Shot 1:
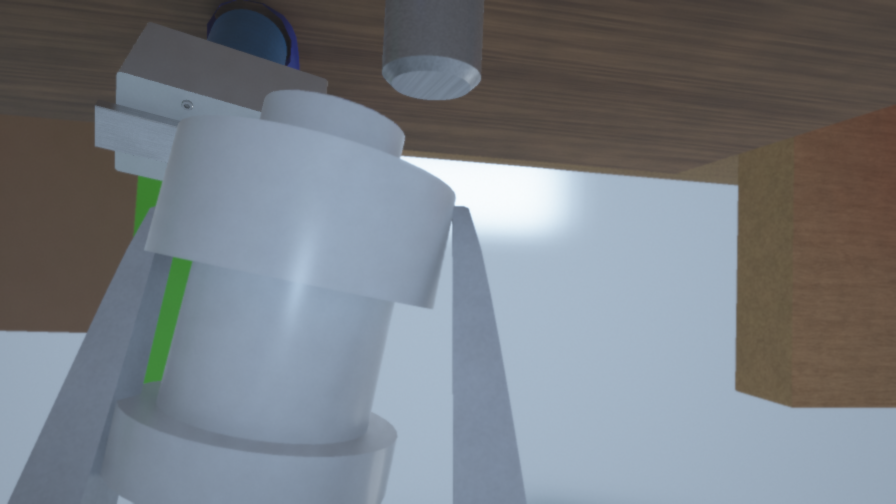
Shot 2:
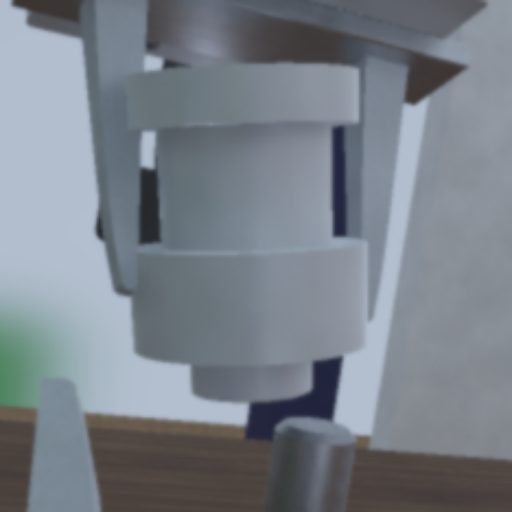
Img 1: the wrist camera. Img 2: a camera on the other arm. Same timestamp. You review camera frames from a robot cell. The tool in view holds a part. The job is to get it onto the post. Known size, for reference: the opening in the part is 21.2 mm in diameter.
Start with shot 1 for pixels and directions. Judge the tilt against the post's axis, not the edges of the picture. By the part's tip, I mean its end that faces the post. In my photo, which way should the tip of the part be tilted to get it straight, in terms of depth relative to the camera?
Toward the camera
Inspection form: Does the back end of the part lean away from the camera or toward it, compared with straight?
The back end leans 1.8° toward the camera.
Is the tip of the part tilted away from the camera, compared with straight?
Yes
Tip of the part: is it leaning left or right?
Right.
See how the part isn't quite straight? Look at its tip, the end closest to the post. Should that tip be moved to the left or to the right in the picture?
Left
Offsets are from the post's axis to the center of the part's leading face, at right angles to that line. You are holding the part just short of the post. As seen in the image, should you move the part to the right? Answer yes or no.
Yes
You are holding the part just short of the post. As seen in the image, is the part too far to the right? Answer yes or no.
No
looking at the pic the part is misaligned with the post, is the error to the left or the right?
to the left
